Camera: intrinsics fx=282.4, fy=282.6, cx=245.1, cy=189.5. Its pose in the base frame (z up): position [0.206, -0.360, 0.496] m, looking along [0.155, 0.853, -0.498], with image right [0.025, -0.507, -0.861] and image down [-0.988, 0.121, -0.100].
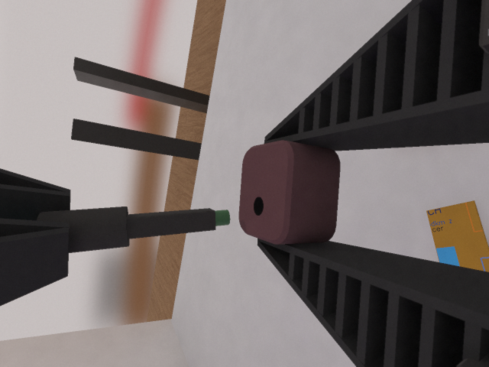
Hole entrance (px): (258, 206)
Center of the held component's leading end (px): (228, 217)
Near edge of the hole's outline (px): (263, 206)
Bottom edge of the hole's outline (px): (258, 215)
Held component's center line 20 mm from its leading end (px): (155, 223)
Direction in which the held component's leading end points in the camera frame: [0.94, -0.05, 0.33]
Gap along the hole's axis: 0.0042 m
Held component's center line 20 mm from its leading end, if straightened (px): (156, 216)
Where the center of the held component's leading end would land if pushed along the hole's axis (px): (240, 217)
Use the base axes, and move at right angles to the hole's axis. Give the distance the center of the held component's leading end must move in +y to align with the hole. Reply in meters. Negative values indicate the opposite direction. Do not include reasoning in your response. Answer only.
-0.0099
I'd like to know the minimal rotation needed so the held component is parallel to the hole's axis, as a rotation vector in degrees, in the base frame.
[11, 5, 0]
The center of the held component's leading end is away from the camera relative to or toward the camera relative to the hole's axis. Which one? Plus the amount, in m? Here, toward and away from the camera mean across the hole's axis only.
Away, 0.0097 m
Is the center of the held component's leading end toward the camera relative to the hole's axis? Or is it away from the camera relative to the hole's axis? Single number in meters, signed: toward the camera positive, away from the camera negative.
-0.0097
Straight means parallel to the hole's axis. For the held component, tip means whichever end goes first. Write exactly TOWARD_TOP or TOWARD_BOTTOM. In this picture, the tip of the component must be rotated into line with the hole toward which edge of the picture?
TOWARD_BOTTOM
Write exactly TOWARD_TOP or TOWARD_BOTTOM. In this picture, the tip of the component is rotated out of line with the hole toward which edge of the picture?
TOWARD_TOP
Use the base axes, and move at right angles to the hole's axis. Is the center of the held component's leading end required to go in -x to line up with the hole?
No
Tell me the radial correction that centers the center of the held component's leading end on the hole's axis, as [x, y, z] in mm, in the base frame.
[2.6, -9.9, 0.3]
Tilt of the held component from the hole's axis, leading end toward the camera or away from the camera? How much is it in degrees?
Toward, 10°
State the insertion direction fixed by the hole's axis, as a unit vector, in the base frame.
[0.04, -0.02, -1.00]
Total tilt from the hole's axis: 12°
